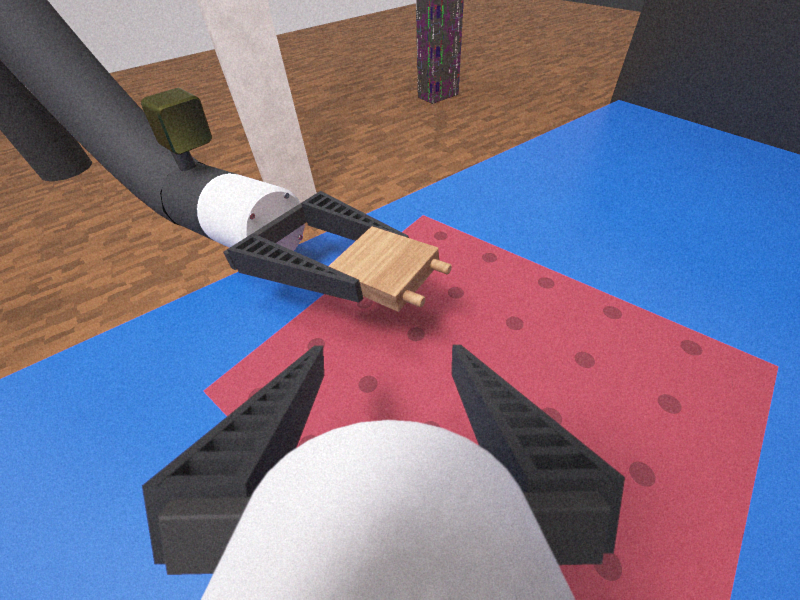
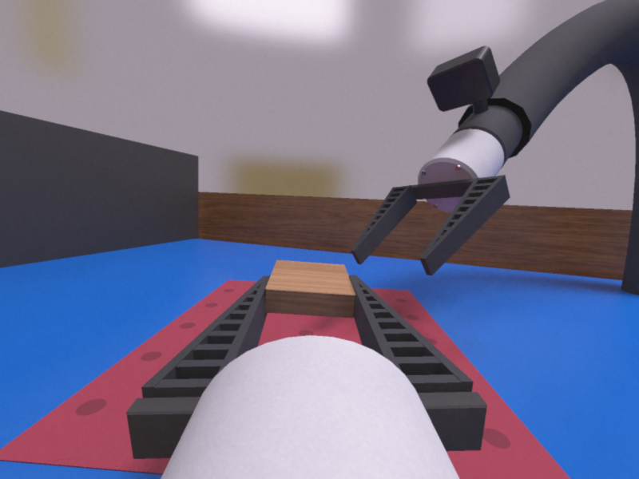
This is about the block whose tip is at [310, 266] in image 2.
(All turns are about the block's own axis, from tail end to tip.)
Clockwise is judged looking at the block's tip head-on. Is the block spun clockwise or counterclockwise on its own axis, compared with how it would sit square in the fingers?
Counterclockwise
